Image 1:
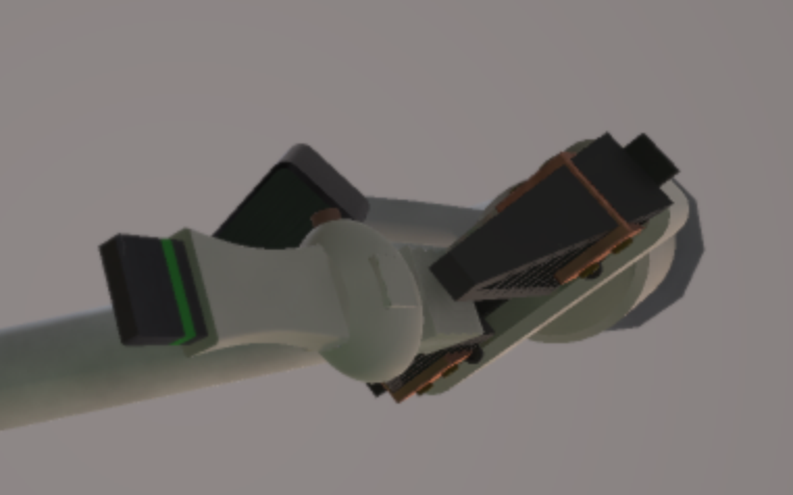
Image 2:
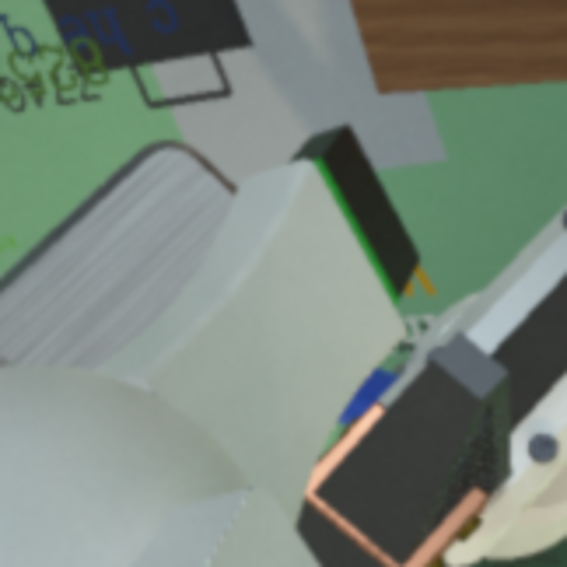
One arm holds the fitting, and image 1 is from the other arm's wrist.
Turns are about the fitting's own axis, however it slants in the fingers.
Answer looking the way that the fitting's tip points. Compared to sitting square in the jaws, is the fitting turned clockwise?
No
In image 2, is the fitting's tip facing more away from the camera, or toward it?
Away
